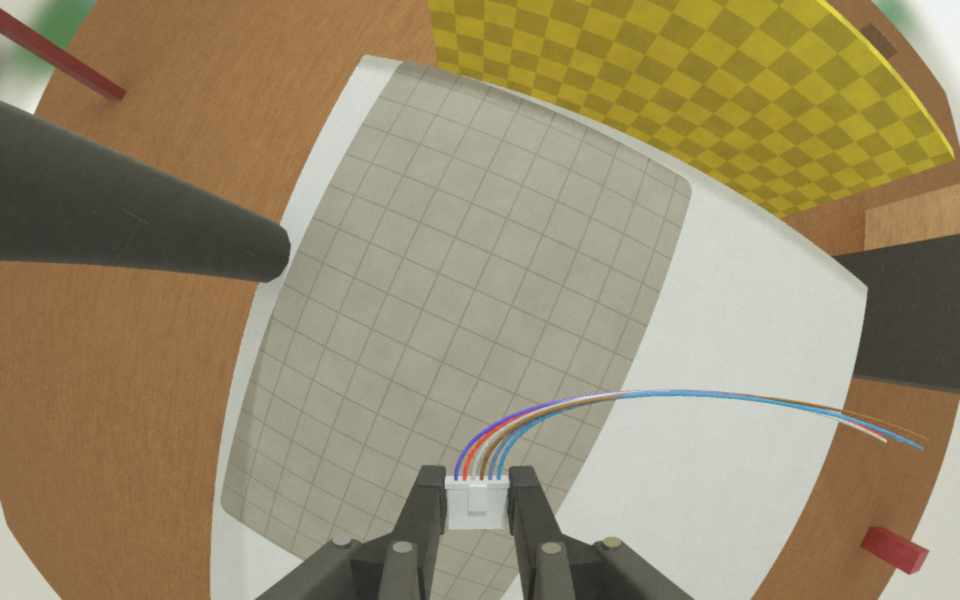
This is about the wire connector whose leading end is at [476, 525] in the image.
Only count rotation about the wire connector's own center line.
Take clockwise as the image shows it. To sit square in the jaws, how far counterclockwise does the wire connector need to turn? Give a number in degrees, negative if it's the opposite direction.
-3
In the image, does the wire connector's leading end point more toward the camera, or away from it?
away
